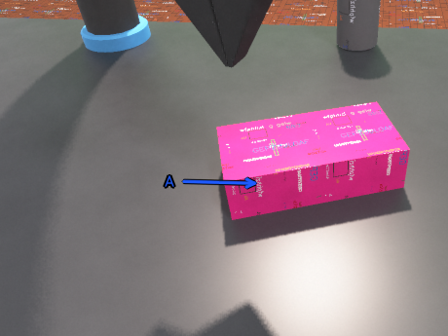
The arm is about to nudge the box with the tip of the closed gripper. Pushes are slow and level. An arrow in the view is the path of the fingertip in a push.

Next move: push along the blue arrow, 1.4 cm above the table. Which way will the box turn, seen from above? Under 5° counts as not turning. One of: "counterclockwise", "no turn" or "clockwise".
counterclockwise
